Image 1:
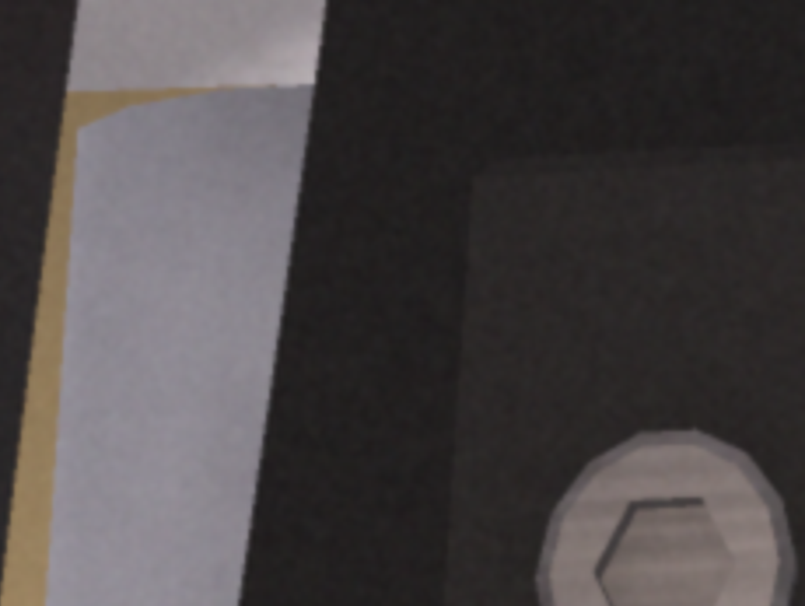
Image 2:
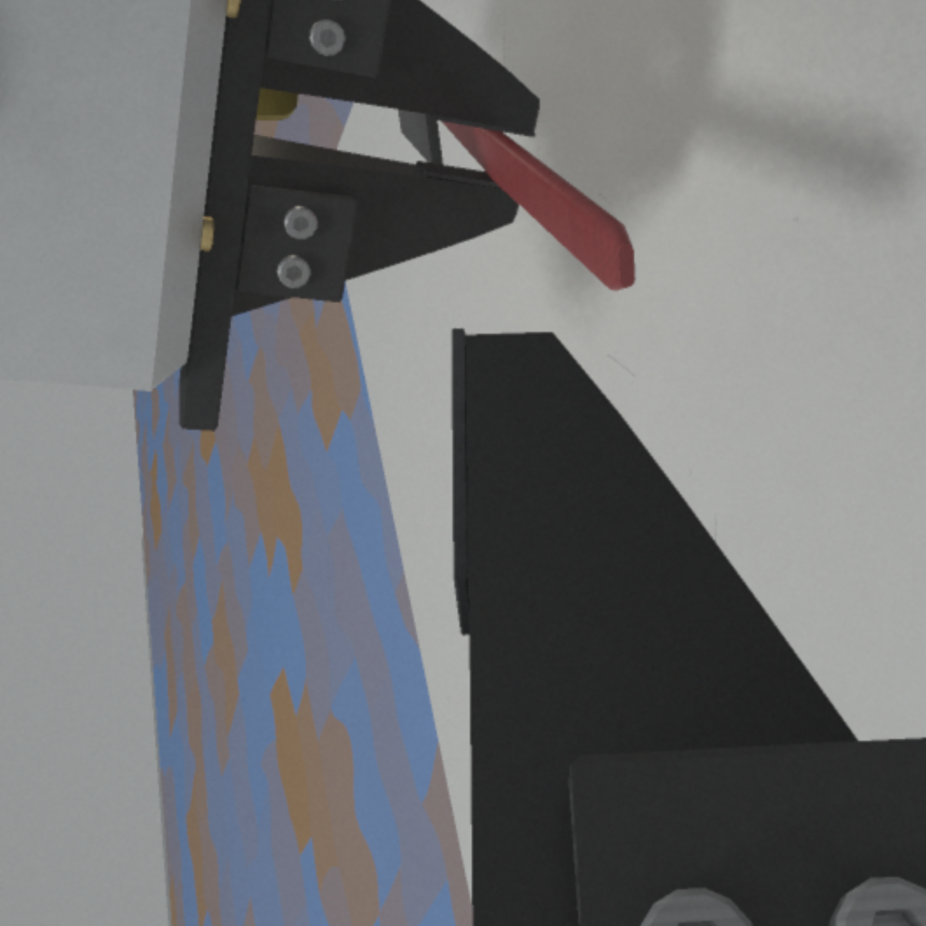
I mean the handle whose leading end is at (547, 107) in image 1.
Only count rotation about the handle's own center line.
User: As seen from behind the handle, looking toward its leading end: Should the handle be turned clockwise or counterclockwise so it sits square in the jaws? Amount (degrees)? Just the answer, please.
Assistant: counterclockwise, 18°
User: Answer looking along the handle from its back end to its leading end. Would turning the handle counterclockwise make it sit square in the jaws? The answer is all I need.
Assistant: yes
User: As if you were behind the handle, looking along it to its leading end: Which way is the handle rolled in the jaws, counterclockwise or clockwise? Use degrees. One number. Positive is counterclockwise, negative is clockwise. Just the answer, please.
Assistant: -18
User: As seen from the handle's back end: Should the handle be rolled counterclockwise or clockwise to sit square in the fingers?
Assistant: counterclockwise
